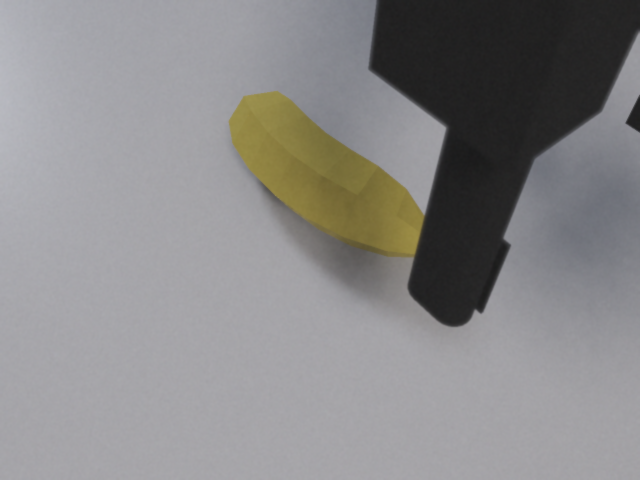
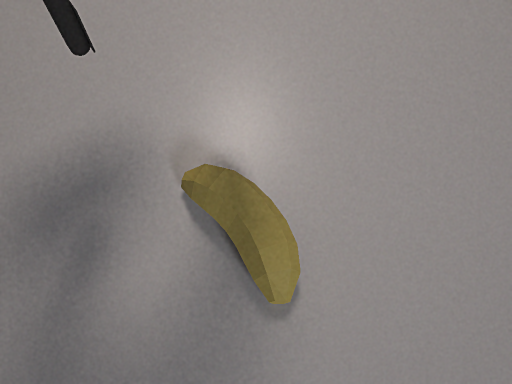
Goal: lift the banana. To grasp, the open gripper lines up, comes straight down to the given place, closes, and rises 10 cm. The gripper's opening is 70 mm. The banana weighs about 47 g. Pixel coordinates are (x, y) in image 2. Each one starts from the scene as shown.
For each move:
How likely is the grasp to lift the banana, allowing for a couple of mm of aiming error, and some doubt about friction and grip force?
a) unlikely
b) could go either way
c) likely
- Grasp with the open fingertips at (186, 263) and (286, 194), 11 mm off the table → c
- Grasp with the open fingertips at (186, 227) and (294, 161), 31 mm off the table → a
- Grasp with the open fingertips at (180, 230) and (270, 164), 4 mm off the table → c
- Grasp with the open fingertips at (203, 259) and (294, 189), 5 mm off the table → c
